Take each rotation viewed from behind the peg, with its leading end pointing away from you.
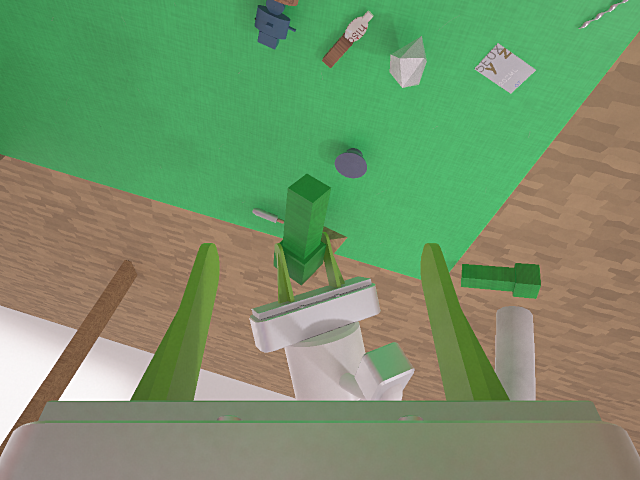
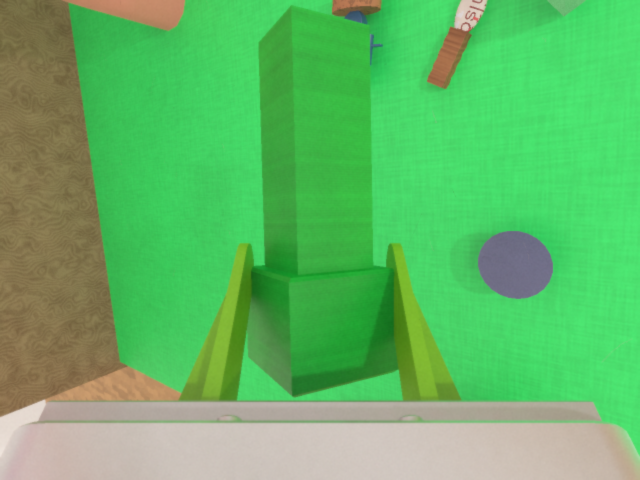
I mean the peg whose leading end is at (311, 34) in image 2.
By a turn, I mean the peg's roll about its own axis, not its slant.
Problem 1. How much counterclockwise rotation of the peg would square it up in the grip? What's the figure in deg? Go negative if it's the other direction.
29
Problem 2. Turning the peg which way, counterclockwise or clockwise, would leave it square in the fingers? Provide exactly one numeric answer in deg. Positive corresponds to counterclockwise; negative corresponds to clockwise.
29
